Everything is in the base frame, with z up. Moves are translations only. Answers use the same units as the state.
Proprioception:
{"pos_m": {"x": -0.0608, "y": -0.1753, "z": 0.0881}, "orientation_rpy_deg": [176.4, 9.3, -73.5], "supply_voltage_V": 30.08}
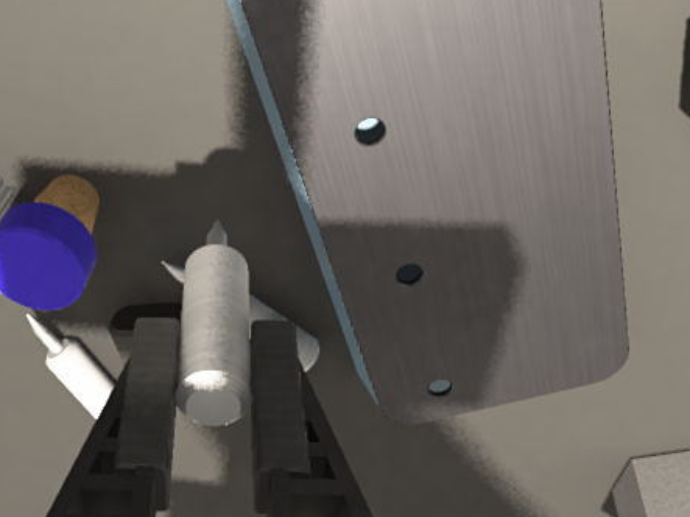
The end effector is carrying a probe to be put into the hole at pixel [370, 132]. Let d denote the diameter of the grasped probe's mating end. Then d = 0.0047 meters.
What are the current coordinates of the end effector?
{"x": -0.0608, "y": -0.1753, "z": 0.0881}
